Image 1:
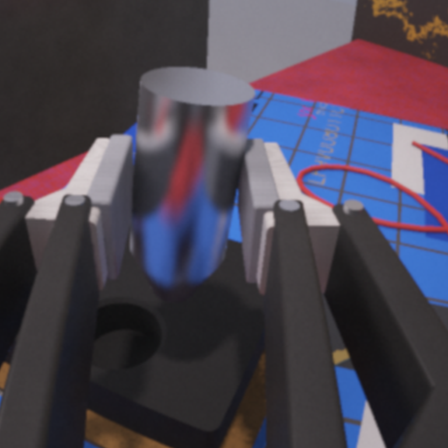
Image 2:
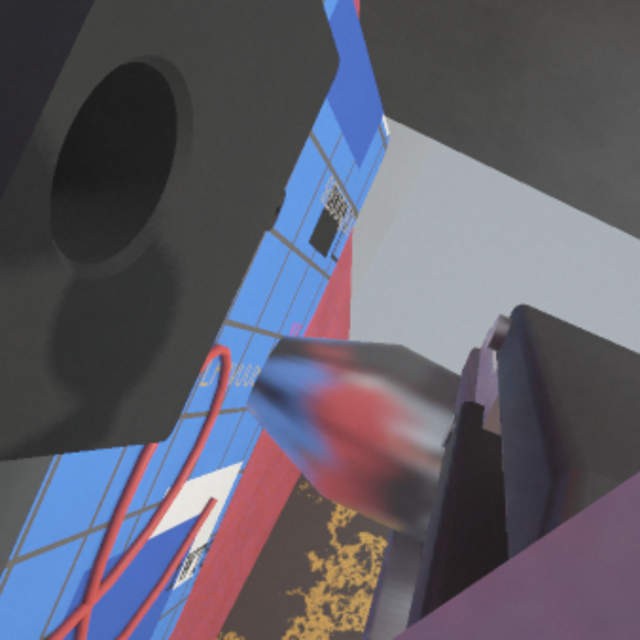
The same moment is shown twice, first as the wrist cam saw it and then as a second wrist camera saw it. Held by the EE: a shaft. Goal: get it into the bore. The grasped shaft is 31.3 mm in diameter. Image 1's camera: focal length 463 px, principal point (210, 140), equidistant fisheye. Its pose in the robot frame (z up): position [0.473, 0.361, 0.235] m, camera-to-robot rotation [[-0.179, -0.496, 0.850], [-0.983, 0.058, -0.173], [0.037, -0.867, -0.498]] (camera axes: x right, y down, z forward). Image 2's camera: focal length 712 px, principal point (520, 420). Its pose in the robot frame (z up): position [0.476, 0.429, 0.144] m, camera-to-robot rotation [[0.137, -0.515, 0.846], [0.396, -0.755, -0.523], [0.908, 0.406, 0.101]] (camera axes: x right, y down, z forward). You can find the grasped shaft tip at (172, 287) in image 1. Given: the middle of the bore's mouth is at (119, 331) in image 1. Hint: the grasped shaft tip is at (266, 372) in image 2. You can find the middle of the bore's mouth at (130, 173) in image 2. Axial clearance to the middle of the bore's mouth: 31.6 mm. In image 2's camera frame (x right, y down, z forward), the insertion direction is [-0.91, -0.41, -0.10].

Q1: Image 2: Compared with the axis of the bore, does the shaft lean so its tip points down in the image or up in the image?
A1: up

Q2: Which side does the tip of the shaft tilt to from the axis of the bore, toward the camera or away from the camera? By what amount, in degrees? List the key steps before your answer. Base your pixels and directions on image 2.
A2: If it were straight, the shaft would be seen about 76° from end-on
It's seen about 83° from end-on
Its tail end leans 83 - 76 = 7° away from the camera, so its tip points toward the camera
So: 7° toward

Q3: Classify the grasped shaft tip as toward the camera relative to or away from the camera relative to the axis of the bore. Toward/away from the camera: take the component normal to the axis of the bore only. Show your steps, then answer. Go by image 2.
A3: Image 2: tip at (266, 372), bore at (130, 173)
Image 1: tip at (172, 287), bore at (119, 331)
Let g be the gap along the axis, d the offset away from image 2's camera, and s the offset downward in image 2
s ≈ 21.7 mm
In image 2 it looks 30.1 mm out along the axis: 0.89 g + 0.45 d - 0.04 s = 30.1
In image 1 it looks 21.0 mm across the axis (right is positive): 0.6 d + 0.8 s = 21.0
Solving: g = 31.7 mm, d = 6.1 mm
So: away
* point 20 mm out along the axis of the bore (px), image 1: (113, 300)
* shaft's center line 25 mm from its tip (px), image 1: (179, 231)
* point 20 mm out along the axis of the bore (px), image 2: (244, 225)
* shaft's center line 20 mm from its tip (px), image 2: (367, 422)
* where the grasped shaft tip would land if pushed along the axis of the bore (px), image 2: (95, 297)
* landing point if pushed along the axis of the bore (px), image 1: (174, 339)

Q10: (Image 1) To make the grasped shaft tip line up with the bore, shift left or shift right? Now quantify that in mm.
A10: 21.7 mm left

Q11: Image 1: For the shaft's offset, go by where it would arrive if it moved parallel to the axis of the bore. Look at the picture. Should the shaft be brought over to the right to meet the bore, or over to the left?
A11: left
